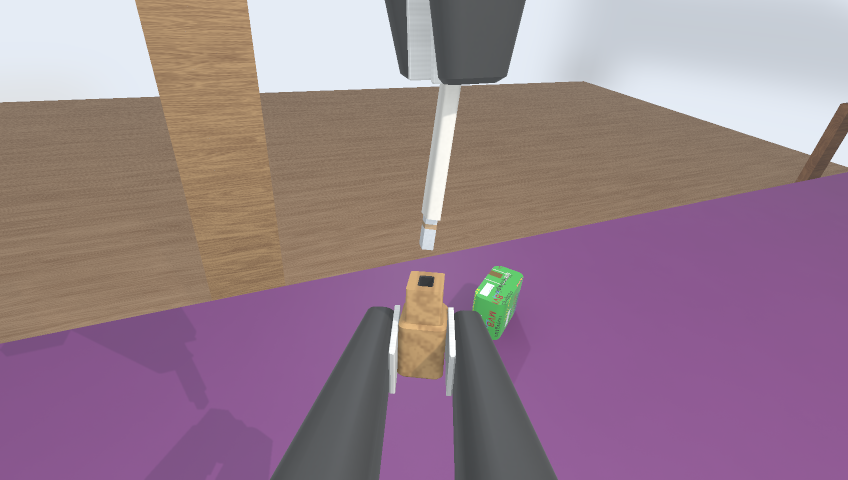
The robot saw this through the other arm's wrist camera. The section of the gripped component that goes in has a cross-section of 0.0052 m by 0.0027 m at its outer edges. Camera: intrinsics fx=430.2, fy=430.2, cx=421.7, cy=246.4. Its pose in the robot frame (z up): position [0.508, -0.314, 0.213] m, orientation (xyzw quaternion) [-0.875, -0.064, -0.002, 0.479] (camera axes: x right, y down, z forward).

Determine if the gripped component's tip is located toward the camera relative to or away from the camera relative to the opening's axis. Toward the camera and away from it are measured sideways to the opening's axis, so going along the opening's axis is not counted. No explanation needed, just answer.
away
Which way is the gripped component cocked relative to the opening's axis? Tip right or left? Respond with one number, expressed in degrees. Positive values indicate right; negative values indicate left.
-5
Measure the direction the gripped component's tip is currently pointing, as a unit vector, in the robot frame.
[-0.04, -0.32, -0.95]
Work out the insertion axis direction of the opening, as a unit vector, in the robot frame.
[0.04, -0.21, -0.98]
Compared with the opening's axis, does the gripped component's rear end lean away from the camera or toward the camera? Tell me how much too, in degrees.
6° away
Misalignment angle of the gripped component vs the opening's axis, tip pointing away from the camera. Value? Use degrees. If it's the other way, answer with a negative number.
-6
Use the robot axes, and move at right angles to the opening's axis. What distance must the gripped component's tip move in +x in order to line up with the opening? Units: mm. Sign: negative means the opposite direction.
1
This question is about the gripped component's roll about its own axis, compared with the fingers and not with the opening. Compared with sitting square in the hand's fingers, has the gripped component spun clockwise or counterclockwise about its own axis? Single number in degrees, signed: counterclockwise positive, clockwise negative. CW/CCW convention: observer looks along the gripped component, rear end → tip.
-17
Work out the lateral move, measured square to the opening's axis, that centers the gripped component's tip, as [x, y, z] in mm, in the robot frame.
[0.6, -1.0, 0.2]
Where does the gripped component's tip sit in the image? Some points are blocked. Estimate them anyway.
[425, 247]
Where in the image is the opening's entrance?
[426, 281]
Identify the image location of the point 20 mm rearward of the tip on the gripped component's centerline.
[438, 163]
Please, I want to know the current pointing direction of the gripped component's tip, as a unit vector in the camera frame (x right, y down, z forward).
[-0.14, 0.96, 0.24]
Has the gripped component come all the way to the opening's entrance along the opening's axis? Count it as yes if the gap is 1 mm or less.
no
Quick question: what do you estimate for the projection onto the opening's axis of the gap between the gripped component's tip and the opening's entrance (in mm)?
8
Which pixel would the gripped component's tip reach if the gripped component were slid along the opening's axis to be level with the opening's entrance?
[424, 279]
